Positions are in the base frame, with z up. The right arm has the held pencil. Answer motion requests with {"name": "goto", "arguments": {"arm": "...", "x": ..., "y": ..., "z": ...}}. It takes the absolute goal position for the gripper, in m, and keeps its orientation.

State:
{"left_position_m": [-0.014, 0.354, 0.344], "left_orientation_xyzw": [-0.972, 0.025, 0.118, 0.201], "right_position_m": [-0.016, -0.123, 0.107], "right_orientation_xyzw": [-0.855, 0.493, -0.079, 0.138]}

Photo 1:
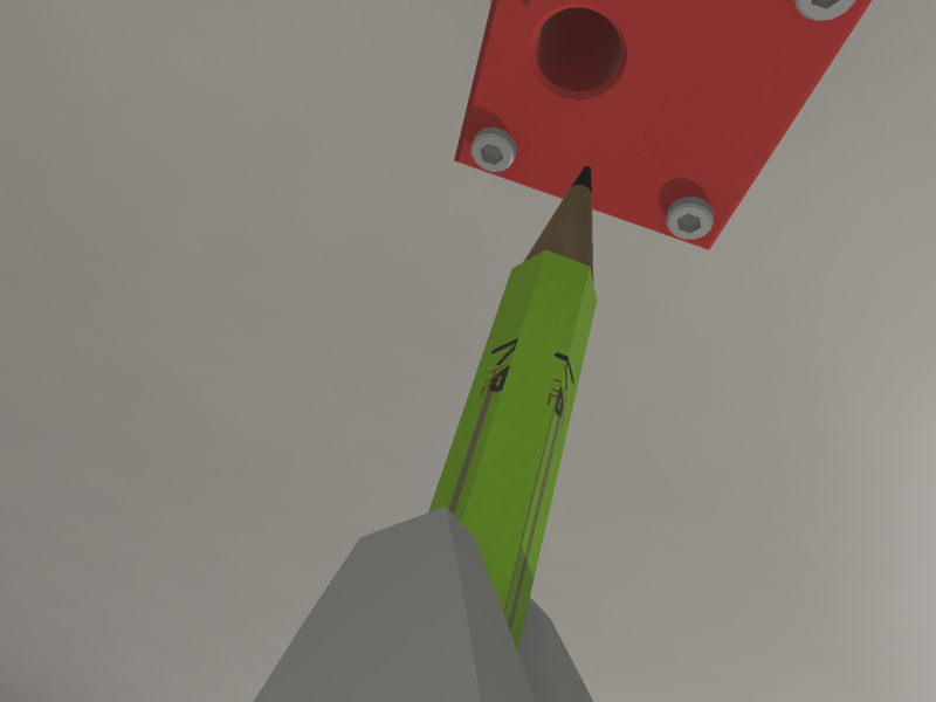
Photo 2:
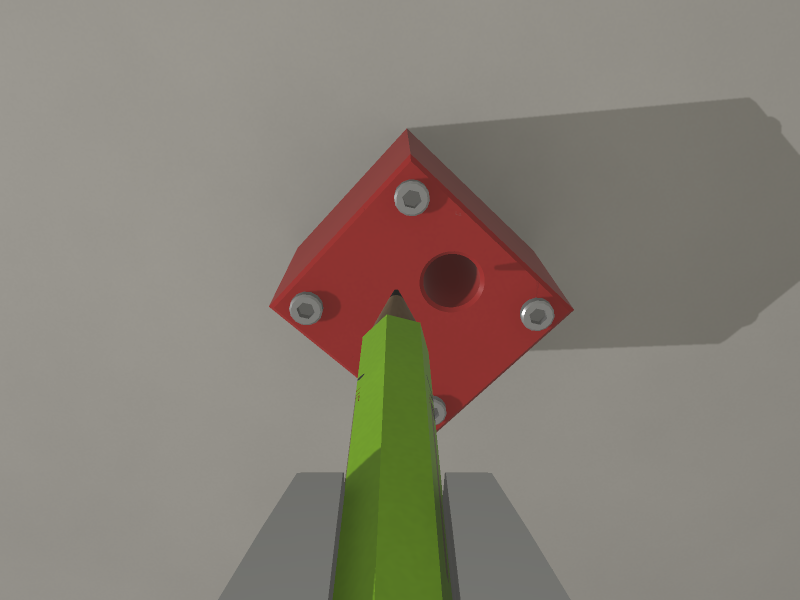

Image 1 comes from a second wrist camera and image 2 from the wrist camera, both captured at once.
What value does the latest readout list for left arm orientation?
[-0.972, 0.025, 0.118, 0.201]
